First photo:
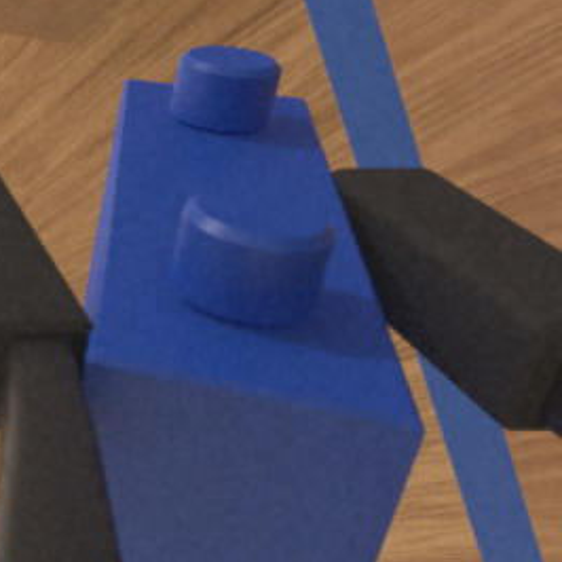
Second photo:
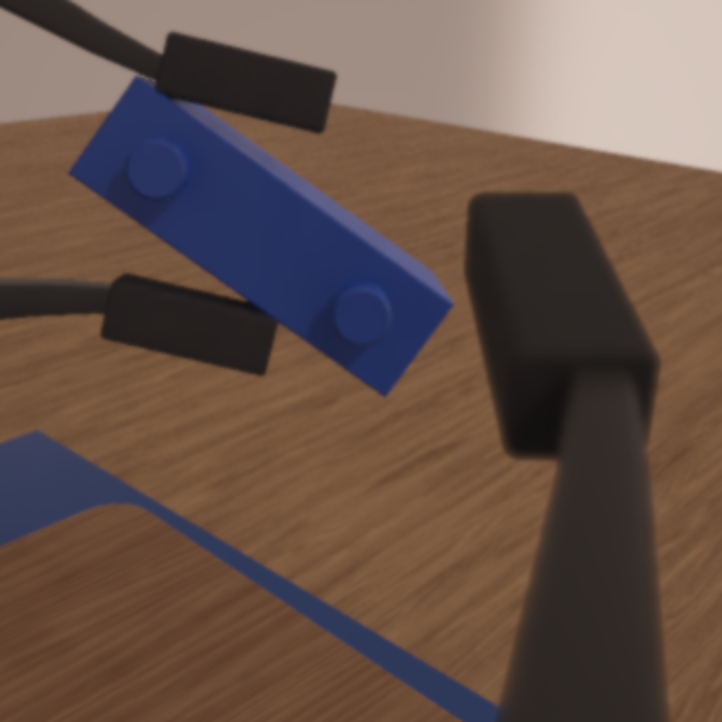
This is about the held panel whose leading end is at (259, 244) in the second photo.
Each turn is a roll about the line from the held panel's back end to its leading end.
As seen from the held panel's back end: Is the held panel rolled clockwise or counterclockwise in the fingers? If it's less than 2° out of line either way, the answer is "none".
counterclockwise

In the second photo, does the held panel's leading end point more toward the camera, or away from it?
toward
